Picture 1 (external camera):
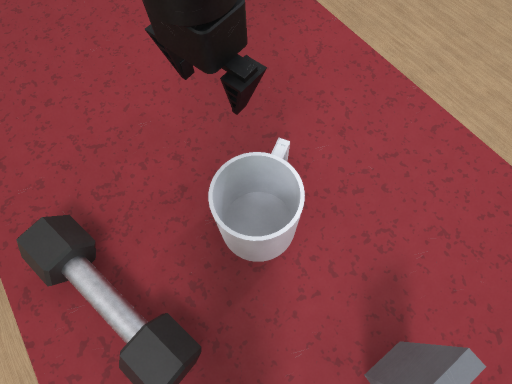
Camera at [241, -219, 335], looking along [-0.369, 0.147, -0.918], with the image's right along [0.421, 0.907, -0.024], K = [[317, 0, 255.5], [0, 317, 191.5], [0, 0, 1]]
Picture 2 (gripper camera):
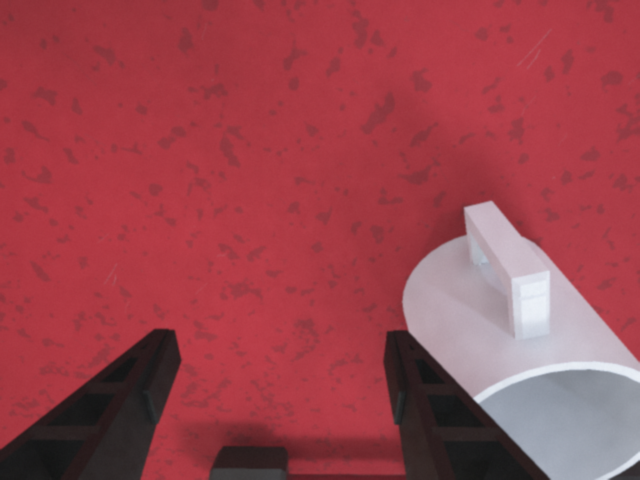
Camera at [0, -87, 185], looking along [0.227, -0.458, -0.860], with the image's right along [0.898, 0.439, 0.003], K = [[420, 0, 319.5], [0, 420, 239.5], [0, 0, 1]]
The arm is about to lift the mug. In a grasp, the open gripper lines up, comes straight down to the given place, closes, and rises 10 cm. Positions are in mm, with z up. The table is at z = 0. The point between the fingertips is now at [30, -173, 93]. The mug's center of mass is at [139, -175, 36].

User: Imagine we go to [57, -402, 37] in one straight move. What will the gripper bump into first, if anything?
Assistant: The dumbbell
